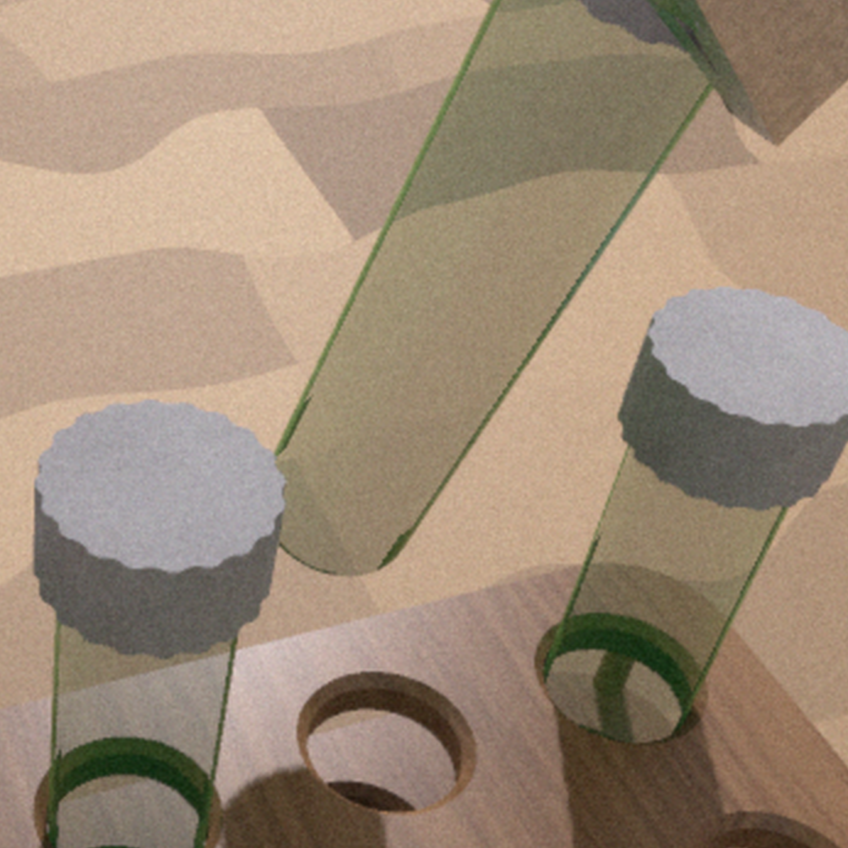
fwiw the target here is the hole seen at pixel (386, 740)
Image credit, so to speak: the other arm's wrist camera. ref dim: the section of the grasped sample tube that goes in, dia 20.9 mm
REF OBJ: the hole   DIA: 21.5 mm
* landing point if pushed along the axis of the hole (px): (306, 640)
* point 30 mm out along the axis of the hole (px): (428, 590)
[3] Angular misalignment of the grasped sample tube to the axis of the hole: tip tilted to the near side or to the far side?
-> far side
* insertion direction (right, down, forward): [-0.06, 0.69, 0.72]
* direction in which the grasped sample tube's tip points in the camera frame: [-0.19, 0.47, 0.86]
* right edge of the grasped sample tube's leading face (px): (399, 534)
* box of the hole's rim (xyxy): [308, 680, 464, 804]
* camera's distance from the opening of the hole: 22.4 cm
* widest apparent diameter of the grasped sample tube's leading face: 142 px
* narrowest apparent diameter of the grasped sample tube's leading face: 115 px
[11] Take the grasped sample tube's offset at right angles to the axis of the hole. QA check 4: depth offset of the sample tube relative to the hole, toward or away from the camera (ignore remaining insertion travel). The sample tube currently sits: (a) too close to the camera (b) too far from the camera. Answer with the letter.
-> b
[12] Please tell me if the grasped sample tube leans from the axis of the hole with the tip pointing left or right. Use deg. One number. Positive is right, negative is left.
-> -11
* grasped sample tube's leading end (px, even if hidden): (333, 510)
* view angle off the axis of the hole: 40°
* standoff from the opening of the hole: 25.8 mm
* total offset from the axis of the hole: 20.3 mm
